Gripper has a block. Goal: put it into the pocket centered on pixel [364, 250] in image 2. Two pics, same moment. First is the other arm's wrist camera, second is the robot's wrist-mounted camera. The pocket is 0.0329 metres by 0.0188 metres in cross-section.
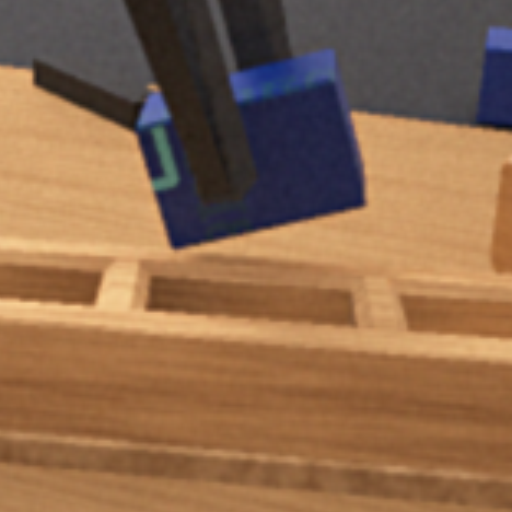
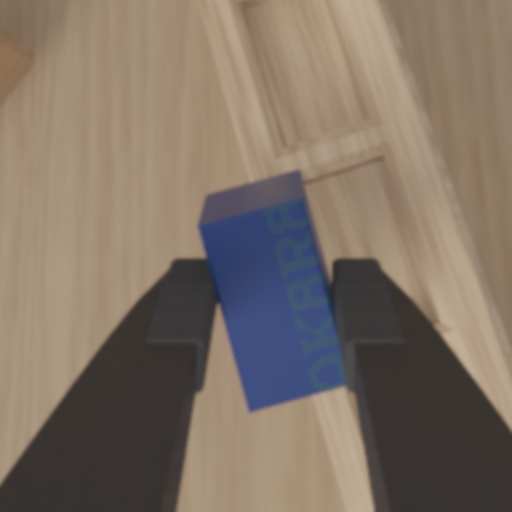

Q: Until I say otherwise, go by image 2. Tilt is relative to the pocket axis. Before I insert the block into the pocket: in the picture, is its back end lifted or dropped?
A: Dropped

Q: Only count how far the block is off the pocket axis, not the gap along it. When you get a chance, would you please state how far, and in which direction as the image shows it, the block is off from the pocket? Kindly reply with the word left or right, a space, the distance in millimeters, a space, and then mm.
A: left 16.2 mm

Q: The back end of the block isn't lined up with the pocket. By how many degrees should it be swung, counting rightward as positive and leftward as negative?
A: -8°

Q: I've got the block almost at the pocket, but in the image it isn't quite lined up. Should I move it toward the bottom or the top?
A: top

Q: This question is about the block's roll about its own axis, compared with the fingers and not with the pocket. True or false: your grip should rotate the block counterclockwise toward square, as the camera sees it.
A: False

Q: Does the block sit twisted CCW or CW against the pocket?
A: It sits twisted 3° CW.

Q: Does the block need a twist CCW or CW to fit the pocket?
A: It needs a 3° twist CCW.
